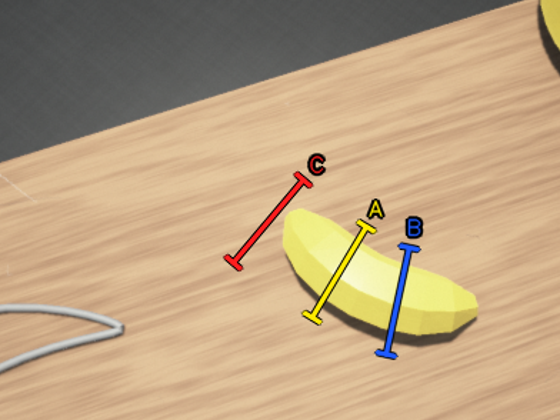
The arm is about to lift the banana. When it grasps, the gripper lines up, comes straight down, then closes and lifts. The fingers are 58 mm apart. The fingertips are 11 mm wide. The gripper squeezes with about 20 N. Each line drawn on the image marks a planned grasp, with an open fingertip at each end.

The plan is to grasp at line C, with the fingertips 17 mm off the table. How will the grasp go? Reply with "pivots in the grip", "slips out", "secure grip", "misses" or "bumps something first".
misses
